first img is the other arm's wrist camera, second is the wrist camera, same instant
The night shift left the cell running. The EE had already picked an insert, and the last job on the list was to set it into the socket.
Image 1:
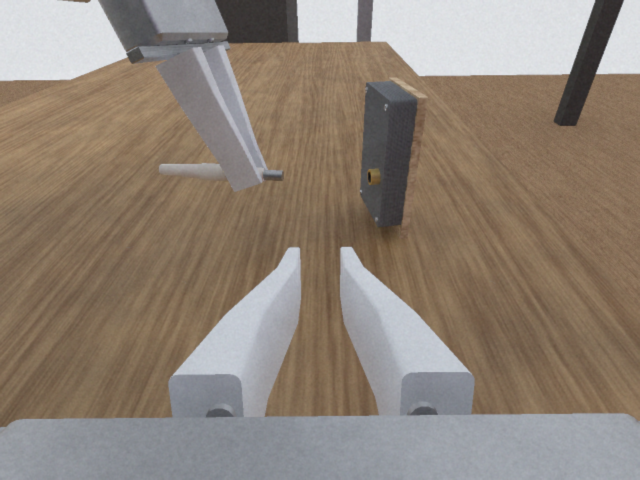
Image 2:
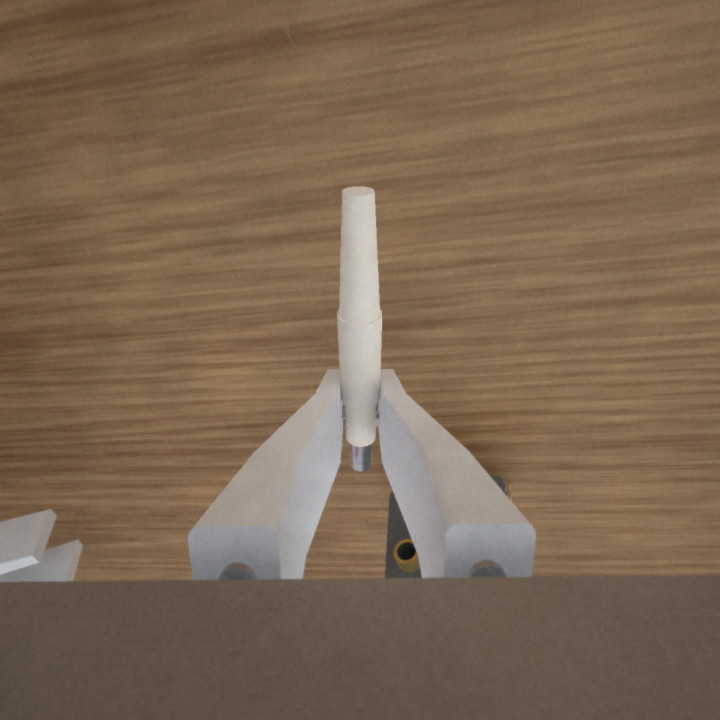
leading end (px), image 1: x=282, y=175
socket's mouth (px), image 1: x=369, y=177
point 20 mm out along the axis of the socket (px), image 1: x=344, y=179
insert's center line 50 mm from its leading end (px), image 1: x=219, y=172
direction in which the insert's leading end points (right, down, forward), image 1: [0.99, 0.08, -0.14]
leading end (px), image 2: x=361, y=463
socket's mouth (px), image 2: x=406, y=551
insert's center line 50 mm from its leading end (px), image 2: x=359, y=352
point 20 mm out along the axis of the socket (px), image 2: x=393, y=525
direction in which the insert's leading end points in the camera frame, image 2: [0.01, 0.81, 0.58]
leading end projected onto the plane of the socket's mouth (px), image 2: x=410, y=563
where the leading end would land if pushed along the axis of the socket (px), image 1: x=369, y=168
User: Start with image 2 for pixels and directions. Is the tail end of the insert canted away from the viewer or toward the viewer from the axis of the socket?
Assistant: toward
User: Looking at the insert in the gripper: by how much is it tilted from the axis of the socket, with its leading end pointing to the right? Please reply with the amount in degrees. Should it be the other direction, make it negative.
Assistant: -17
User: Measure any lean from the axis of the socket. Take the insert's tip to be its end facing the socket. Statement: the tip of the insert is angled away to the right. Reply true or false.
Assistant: false
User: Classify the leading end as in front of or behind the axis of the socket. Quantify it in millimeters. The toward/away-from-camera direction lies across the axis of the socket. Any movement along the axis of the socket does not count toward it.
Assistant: in front, 6.7 mm
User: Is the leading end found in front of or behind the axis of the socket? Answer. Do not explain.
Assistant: in front
